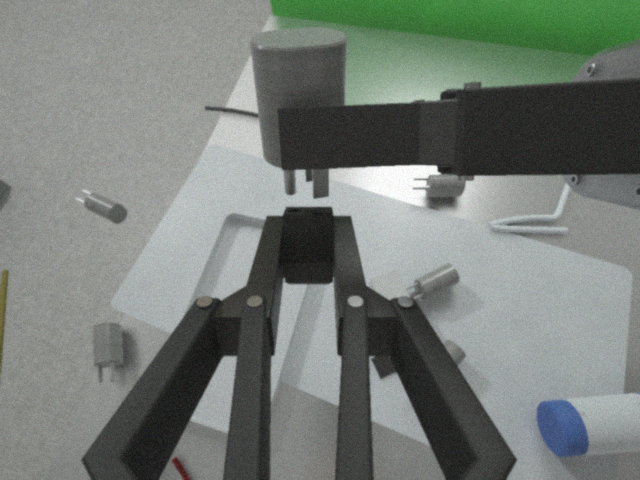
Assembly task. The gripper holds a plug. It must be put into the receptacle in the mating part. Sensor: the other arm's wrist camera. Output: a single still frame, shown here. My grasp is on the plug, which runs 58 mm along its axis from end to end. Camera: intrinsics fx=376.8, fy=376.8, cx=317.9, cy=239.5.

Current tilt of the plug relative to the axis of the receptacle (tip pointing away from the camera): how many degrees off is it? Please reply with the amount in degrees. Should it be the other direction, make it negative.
26

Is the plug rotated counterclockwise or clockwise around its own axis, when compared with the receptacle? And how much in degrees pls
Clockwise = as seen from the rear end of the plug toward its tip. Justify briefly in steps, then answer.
Across its tip, its midline runs from x=285, y=193 to x=323, y=187
Matched to the receptacle, that would run from x=284, y=191 to x=324, y=190
So it's rolled about 15° counterclockwise
=> Counterclockwise, 15 deg

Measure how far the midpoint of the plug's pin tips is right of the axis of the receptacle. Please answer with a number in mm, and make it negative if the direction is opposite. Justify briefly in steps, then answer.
Tip at x=304, y=190, receptacle at x=308, y=210
Gap along the axis ≈ 8.0 mm
Pushed straight in, it lands at x=304, y=209
Its miss has a component of 3.8 px left
Scale that way ≈ 2.39 px/mm
Offset = 3.8 / 2.39 = 1.6 mm
=> -1.6

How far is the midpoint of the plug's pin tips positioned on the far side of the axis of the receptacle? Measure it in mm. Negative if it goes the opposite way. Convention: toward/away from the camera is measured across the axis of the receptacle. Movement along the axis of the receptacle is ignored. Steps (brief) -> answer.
Tip at x=304, y=190, receptacle at x=308, y=210
Gap along the axis ≈ 8.0 mm
Pushed straight in, it lands at x=304, y=209
Its miss has a component of 0.6 px away from the camera
Scale that way ≈ 0.47 px/mm
Offset = 0.6 / 0.47 = 1.3 mm
=> 1.3

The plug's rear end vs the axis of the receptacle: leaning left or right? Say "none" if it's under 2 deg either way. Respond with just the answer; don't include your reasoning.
none

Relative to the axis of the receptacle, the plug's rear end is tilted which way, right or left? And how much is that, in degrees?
Left, 1 deg
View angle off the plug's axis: 56 deg
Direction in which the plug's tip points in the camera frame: [0.01, 0.74, 0.67]
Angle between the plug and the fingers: 88 deg
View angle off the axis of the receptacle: 79 deg
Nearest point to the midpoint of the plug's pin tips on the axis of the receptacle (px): x=308, y=191
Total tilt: 26 deg
